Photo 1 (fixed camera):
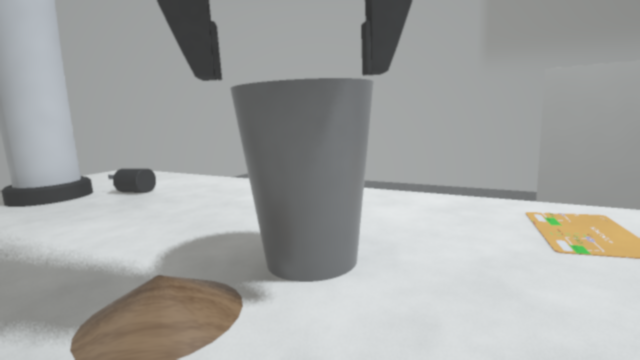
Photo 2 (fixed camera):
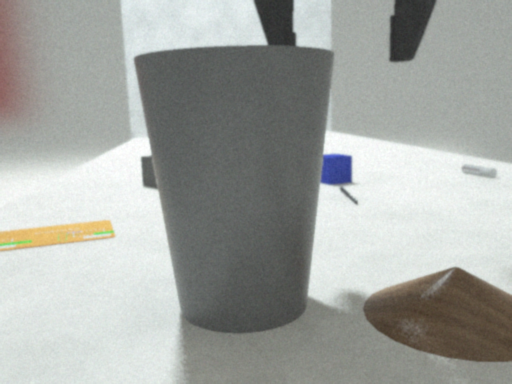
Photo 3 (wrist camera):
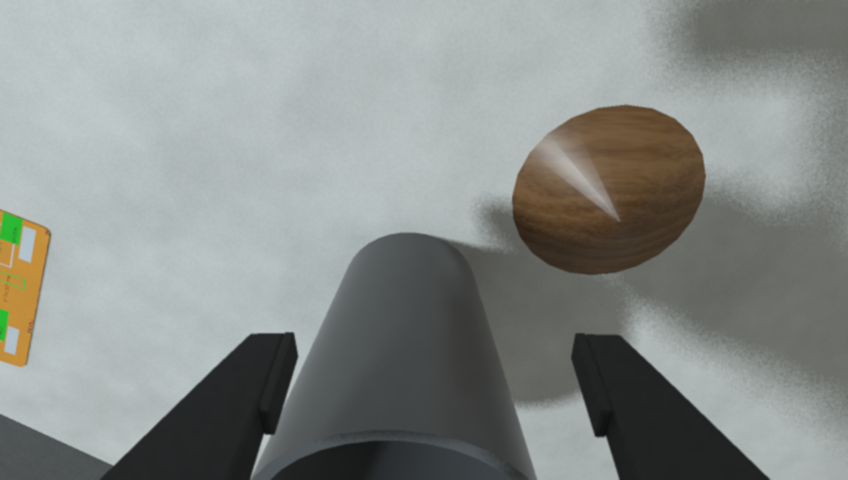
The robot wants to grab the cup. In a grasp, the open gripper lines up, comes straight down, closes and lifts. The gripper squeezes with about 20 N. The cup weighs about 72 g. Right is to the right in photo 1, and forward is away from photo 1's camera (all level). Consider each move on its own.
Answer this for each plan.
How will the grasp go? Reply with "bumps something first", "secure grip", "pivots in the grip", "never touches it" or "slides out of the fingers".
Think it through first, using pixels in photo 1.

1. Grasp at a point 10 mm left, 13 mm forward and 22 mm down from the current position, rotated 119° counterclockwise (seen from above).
Open fingertips: [246, 134] and [315, 136]
Their height above the table: 79 mm
Way in: a finger hits the cup at [244, 85].
Answer: bumps something first

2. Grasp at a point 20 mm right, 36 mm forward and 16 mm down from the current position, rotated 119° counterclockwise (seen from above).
Open fingertips: [310, 117] and [387, 114]
Their height above the table: 86 mm
Way in: clear.
The fingers overlap it by 17 mm from their tips.
Width at the pads: 4 mm
Once gripped, the pads press on it head-on.
Weight: about 72 g
Center of mass: [307, 181], 36 mm horizontally from the middle of where it's gripped
The pads can hold that.
Answer: secure grip

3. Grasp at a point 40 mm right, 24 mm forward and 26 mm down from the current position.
Open fingertips: [331, 139] and [444, 132]
Their height above the table: 76 mm
Way in: clear.
Between the pads: nothing. They close 4 mm to the side of it.
Answer: never touches it
